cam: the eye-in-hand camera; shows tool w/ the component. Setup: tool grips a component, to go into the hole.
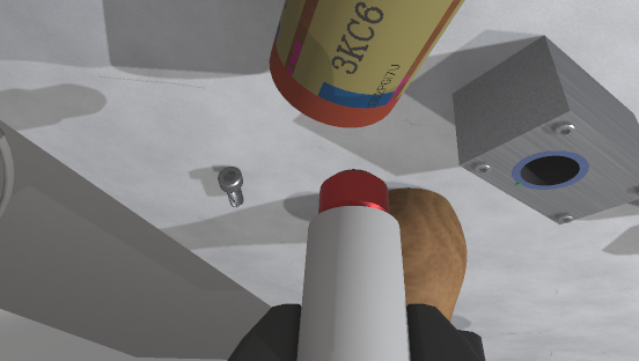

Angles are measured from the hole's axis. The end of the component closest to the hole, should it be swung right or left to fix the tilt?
It should be swung right.
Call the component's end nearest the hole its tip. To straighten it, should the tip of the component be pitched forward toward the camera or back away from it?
The tip should be pitched forward toward the camera.
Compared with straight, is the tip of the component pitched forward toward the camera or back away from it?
The tip is pitched back away from the camera.
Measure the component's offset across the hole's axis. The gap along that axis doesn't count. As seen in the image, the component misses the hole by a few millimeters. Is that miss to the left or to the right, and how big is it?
To the left, 58.8 mm
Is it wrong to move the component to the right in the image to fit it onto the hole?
No
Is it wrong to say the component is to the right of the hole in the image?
Yes
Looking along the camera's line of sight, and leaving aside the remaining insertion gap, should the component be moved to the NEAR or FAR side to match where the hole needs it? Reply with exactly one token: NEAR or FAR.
FAR
